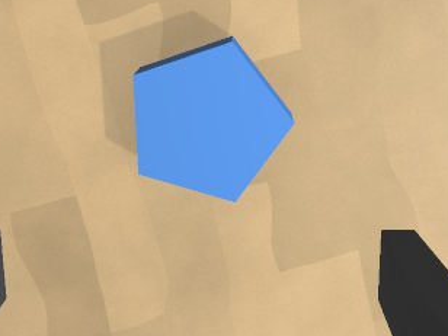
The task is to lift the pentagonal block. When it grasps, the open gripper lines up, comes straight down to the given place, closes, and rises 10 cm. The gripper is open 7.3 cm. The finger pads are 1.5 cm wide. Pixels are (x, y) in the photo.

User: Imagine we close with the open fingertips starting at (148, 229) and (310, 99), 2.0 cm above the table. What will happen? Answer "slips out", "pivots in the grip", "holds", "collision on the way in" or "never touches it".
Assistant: never touches it
